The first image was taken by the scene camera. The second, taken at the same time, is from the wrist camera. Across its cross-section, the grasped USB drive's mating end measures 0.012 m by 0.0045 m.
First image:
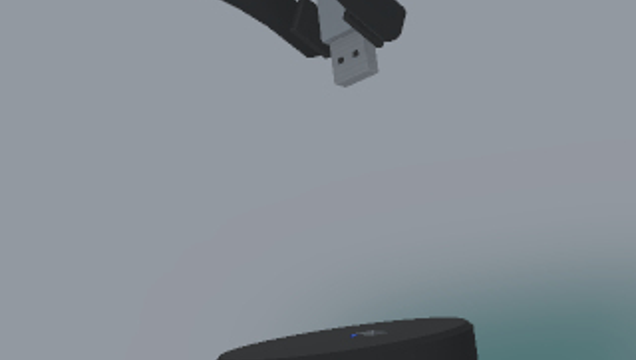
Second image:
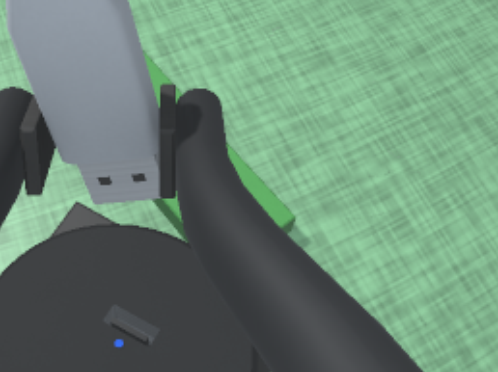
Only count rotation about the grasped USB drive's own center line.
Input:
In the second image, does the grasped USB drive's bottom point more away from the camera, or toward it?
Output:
Away
